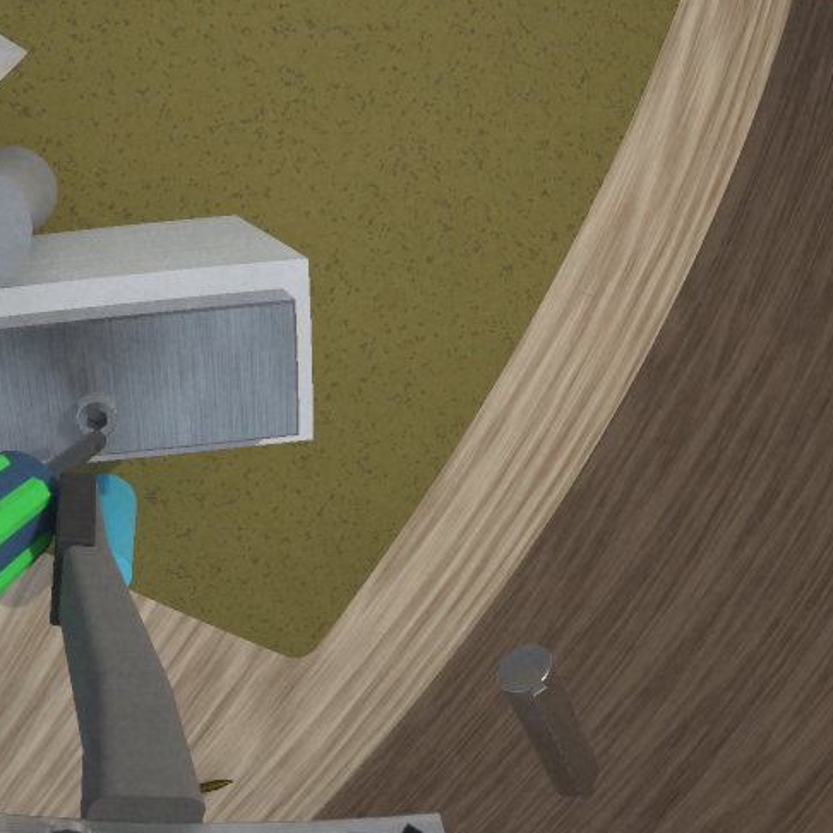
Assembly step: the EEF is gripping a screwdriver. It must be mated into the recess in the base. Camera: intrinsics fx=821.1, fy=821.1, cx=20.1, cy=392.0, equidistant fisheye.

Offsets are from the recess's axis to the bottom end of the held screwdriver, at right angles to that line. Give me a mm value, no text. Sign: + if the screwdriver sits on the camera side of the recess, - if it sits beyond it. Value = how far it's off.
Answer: -1.4
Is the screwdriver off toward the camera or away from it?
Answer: away
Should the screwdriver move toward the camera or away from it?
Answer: toward
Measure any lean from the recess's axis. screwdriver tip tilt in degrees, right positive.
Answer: 19
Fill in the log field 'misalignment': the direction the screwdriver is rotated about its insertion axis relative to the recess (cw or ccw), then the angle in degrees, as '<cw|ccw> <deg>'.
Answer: cw 10
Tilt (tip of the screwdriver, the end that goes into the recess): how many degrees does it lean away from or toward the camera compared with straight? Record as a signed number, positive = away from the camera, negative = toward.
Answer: 8°
